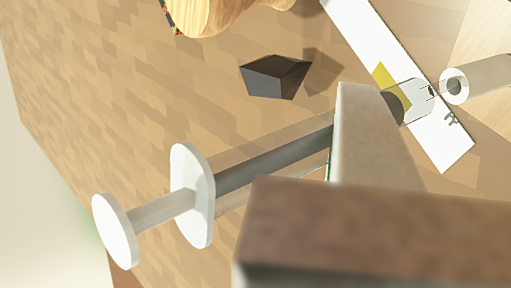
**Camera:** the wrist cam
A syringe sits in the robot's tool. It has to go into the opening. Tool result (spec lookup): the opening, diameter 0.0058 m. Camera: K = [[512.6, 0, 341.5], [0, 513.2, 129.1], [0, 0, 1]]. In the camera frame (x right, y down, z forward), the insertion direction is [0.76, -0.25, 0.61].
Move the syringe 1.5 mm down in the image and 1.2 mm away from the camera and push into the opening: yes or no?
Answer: No. Swing the syringe's back end 4.0° up in the image and 3.7° away from the camera, pivoting on its tip. Then make that move, and guide it straight in.
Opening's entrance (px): (453, 86)
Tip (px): (453, 81)
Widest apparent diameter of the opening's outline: 18 px
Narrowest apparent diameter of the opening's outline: 15 px
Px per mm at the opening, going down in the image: 3.2
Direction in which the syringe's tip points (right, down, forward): [0.69, -0.30, 0.65]
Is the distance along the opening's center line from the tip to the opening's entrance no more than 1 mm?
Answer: Yes
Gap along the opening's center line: 0.8 mm
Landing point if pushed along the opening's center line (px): (455, 80)
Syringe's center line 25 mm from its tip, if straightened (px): (397, 98)
